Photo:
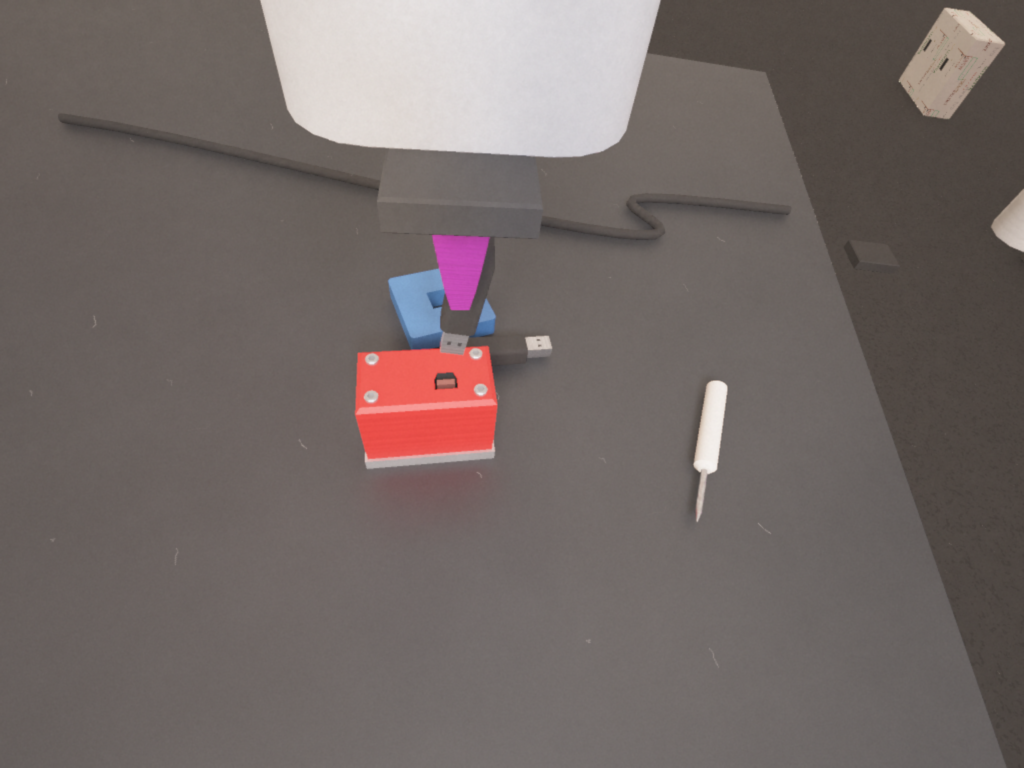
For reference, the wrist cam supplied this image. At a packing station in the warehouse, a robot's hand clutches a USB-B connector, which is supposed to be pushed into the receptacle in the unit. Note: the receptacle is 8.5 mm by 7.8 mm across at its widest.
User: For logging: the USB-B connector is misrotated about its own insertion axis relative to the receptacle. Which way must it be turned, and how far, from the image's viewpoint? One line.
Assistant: counterclockwise 5.3 degrees

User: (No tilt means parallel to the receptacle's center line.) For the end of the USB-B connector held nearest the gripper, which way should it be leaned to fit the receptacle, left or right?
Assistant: left

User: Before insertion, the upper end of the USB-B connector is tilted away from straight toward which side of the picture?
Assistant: Right

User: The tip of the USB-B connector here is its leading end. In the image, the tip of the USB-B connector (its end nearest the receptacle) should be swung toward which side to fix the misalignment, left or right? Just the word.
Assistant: right

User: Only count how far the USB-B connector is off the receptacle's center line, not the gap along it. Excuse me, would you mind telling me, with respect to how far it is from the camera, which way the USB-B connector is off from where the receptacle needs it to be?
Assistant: Too far from the camera

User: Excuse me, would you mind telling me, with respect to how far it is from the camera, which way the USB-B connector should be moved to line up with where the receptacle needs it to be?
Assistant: Nearer the camera

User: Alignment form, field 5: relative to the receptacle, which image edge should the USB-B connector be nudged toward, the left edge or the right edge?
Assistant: Left edge
